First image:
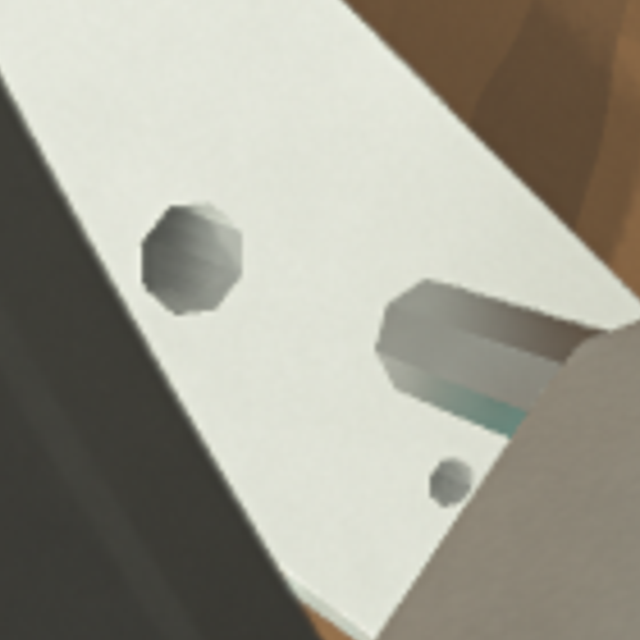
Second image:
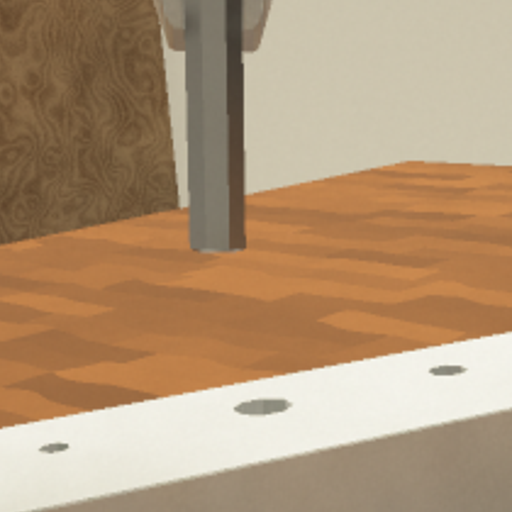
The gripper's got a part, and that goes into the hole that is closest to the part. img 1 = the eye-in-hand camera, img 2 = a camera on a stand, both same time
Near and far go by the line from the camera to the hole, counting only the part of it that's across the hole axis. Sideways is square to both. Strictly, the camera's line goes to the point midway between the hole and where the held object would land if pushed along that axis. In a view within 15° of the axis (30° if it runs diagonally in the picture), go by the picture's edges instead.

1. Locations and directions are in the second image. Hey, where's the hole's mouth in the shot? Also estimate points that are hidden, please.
[263, 406]

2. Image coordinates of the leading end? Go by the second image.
[217, 250]

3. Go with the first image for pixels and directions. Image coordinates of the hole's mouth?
[192, 258]

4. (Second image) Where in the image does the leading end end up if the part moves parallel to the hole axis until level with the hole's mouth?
[234, 417]

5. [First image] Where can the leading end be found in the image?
[428, 337]

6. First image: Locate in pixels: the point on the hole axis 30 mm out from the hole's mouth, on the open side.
[370, 324]

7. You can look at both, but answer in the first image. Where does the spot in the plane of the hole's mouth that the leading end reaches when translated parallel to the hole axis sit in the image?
[259, 277]

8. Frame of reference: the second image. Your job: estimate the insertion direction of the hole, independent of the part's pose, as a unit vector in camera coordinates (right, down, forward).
[0.06, 0.94, 0.33]

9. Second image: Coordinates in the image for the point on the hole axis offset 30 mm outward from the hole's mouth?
[246, 227]

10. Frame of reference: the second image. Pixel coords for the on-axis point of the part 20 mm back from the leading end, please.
[215, 119]

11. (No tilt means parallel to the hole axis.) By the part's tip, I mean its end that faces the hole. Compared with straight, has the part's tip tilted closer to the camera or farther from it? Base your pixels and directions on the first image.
Farther from the camera.

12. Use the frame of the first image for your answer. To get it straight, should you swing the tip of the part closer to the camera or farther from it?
closer

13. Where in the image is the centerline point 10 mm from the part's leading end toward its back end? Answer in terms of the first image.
[491, 360]

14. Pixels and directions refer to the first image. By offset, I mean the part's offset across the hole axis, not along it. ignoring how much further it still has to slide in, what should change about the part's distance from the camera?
make it closer

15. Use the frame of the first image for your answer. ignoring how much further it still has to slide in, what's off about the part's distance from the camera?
it's too far

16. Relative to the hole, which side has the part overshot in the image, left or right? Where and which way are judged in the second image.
Left

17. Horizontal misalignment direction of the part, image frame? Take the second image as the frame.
left
